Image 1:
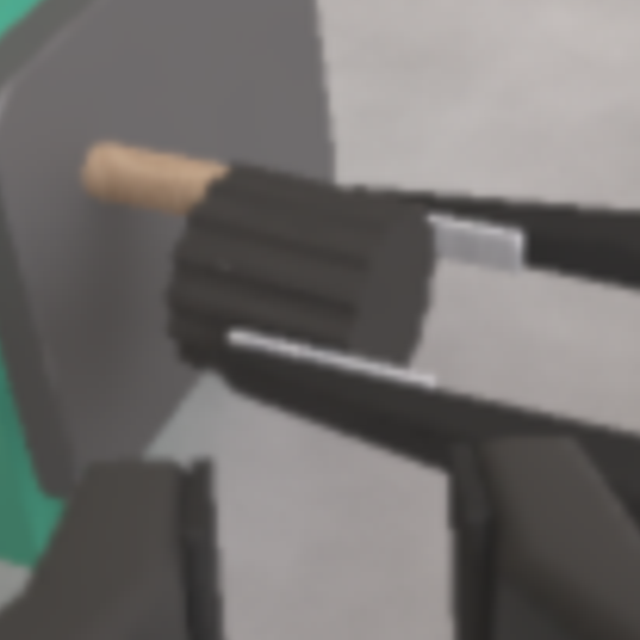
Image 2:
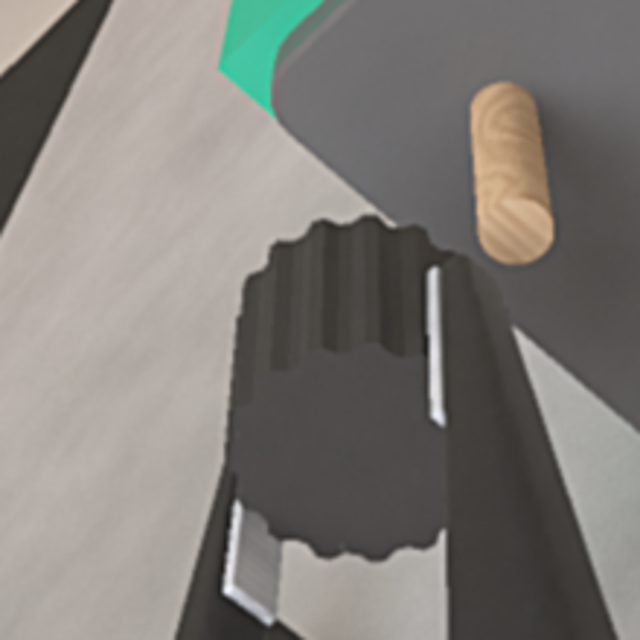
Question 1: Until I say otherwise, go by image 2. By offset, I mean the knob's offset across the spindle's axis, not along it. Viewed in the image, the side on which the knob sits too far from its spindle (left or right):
Left

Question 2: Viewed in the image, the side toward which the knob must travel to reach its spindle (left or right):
Right

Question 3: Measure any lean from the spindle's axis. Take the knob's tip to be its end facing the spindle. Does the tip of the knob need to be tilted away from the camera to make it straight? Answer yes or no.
yes

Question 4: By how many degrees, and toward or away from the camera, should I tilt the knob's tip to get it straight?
2 degrees, away from the camera.

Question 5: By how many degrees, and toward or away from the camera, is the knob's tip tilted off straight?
2 degrees, toward the camera.

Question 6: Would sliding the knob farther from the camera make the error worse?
Yes

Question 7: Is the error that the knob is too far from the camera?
Yes
